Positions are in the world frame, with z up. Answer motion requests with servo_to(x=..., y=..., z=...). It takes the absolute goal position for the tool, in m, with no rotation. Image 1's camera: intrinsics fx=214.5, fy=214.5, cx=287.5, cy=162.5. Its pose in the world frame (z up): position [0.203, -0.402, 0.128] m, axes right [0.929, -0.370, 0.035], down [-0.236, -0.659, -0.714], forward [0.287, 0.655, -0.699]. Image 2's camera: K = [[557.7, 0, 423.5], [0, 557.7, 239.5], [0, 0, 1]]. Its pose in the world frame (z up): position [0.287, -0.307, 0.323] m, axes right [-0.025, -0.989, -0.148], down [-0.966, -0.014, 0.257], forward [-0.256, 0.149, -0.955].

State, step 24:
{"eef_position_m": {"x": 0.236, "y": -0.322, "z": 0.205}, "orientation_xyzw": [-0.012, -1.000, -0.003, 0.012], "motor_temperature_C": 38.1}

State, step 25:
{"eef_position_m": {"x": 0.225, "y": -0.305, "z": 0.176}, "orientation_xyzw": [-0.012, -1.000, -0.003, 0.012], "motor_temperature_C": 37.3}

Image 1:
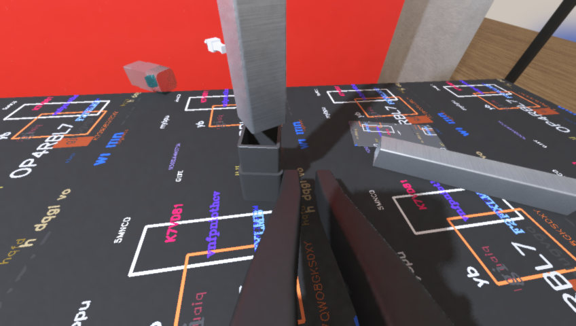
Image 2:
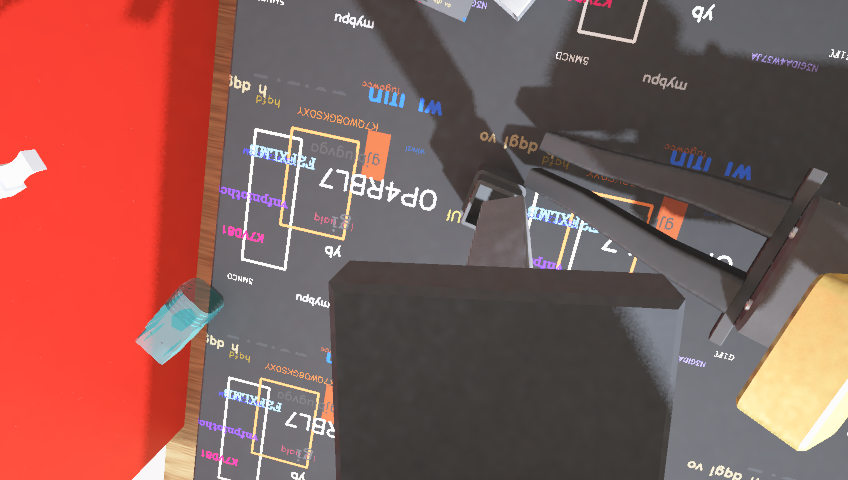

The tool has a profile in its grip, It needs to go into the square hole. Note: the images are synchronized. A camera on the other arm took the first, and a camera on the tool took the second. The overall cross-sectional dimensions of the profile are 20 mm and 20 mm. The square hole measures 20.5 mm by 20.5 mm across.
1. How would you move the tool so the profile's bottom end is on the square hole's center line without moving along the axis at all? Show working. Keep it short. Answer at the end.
Now at {"x": 0.225, "y": -0.305, "z": 0.176}
Move by {"x": 0.001, "y": 0.007, "z": 0.000}
x: 0.225 + 0.001 = 0.226
y: -0.305 + 0.007 = -0.298
z: 0.176 + 0.000 = 0.176
Answer: servo_to(x=0.226, y=-0.298, z=0.176)
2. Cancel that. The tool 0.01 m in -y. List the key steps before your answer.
Now at {"x": 0.225, "y": -0.305, "z": 0.176}
Move by {"x": 0.000, "y": -0.010, "z": 0.000}
x: 0.225 + 0.000 = 0.225
y: -0.305 - 0.010 = -0.315
z: 0.176 + 0.000 = 0.176
Answer: servo_to(x=0.225, y=-0.315, z=0.176)
